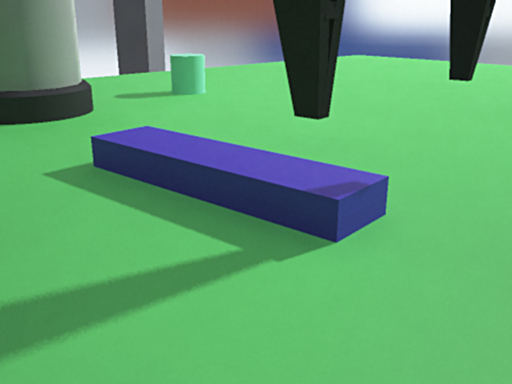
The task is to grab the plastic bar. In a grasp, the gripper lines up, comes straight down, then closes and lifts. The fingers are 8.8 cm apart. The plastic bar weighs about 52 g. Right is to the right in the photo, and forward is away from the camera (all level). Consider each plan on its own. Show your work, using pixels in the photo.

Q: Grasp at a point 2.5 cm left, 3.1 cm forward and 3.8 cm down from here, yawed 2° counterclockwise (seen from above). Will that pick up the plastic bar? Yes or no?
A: Open fingertips: [222, 219] and [359, 160]
Their height above the table: 0.6 cm
Way in: clear.
The fingers overlap it by 0.8 cm from their tips.
Width at the pads: 3.2 cm
Once gripped, the pads press on it head-on.
Weight: about 52 g
Center of mass: [219, 170], 3.5 cm horizontally from the middle of where it's gripped
The pads can hold that.
Answer: Yes

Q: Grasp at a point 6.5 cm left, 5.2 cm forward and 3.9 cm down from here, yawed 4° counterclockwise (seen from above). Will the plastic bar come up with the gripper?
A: Open fingertips: [116, 201] and [264, 151]
Their height above the table: 0.5 cm
Way in: clear.
The fingers overlap it by 0.9 cm from their tips.
Width at the pads: 3.1 cm
Once gripped, the pads press on it head-on.
Weight: about 52 g
Center of mass: [219, 170], 0.9 cm horizontally from the middle of where it's gripped
The pads can hold that.
Answer: Yes.

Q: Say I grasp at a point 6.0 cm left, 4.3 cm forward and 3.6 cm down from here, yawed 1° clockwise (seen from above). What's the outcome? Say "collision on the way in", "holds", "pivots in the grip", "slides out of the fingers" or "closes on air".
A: Open fingertips: [113, 198] and [281, 149]
Their height above the table: 0.8 cm
Way in: clear.
The fingers overlap it by 0.6 cm from their tips.
Width at the pads: 3.1 cm
Once gripped, the pads press on it head-on.
Weight: about 52 g
Center of mass: [219, 170], 0.0 cm horizontally from the middle of where it's gripped
The pads can hold that.
Answer: holds

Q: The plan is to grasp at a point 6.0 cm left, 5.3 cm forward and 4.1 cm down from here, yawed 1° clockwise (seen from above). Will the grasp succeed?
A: Open fingertips: [124, 204] and [281, 156]
Their height above the table: 0.3 cm
Way in: clear.
The fingers overlap it by 1.1 cm from their tips.
Width at the pads: 3.1 cm
Once gripped, the pads press on it head-on.
Weight: about 52 g
Center of mass: [219, 170], 0.6 cm horizontally from the middle of where it's gripped
The pads can hold that.
Answer: Yes.

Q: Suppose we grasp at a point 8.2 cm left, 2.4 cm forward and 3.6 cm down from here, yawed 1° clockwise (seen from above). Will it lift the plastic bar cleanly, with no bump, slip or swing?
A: Open fingertips: [24, 219] and [231, 160]
Their height above the table: 0.8 cm
Way in: a finger hits the plastic bar at [225, 147].
Answer: No

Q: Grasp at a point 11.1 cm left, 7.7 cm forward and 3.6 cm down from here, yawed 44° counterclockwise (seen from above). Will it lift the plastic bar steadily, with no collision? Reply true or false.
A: Open fingertips: [120, 129] and [79, 179]
Their height above the table: 0.8 cm
Way in: clear.
The fingers overlap it by 0.6 cm from their tips.
They meet a corner or a slope.
That's too steep for friction to hold.
Answer: false

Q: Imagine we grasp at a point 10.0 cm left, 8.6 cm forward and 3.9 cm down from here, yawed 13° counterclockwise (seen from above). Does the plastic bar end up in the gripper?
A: Open fingertips: [61, 175] and [186, 133]
Their height above the table: 0.5 cm
Way in: clear.
The fingers overlap it by 0.9 cm from their tips.
Width at the pads: 3.4 cm
Once gripped, the pads press on it about 5° from head-on.
Weight: about 52 g
Center of mass: [219, 170], 5.8 cm horizontally from the middle of where it's gripped
The pads can hold that.
Answer: Yes

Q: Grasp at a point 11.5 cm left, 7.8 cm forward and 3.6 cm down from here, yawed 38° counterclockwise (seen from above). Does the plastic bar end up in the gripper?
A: Open fingertips: [58, 177] and [122, 128]
Their height above the table: 0.8 cm
Way in: clear.
The fingers overlap it by 0.6 cm from their tips.
They only catch its edge, so the first finger pushes it aside.
Answer: No.
